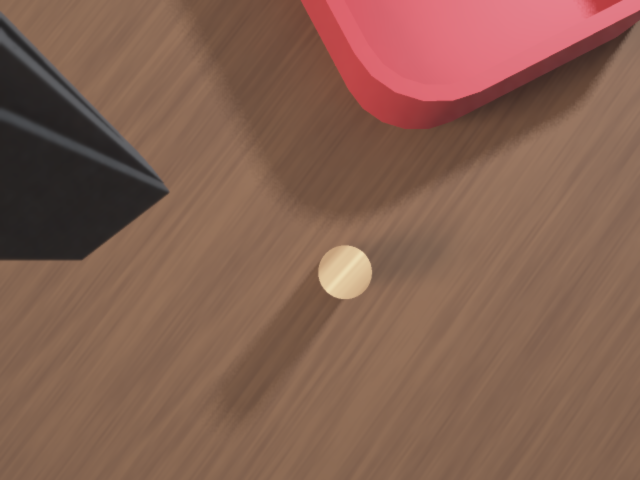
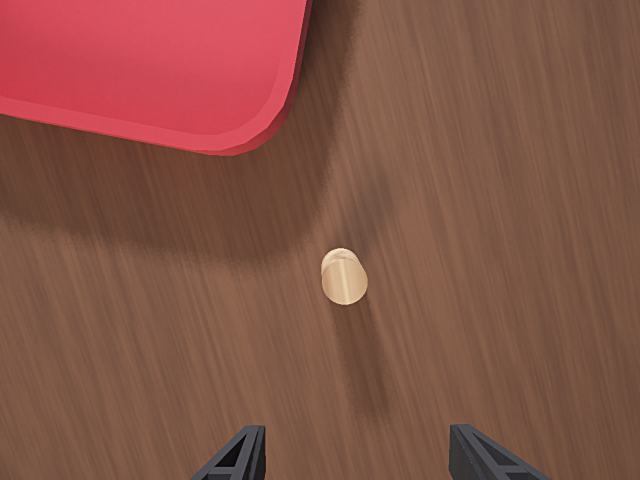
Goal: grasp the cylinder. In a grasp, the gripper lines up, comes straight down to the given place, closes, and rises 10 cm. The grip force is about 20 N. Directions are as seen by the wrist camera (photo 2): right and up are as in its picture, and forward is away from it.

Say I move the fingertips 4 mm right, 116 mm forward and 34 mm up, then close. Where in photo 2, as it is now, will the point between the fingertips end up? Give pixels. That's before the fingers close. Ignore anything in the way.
[345, 277]

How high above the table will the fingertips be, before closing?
35 mm

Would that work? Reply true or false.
true

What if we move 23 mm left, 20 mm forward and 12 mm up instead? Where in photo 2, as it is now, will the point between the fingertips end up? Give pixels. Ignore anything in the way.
[276, 375]

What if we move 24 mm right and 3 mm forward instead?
[448, 443]
